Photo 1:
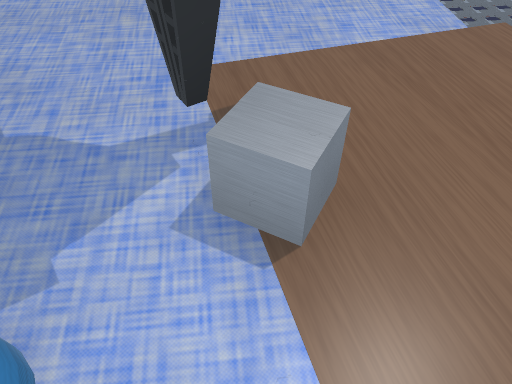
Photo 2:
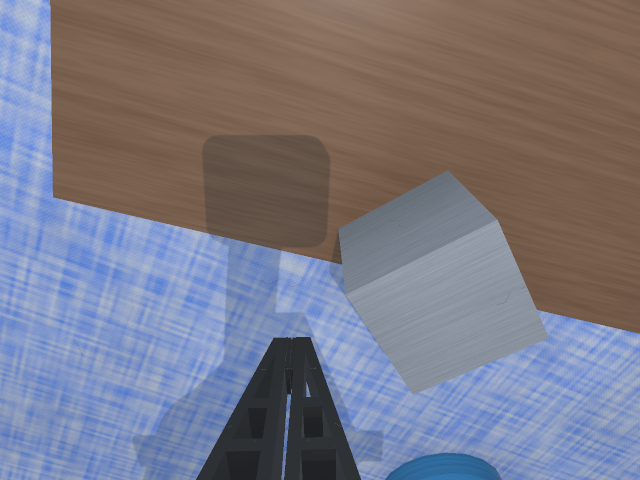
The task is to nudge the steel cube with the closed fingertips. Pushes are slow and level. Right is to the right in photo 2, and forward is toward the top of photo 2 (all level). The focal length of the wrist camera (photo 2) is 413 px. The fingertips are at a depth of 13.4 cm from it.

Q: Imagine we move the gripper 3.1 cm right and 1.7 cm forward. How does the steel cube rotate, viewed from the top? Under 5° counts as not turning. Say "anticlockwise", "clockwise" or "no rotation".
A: clockwise

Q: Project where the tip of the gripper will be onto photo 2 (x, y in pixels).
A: (392, 304)
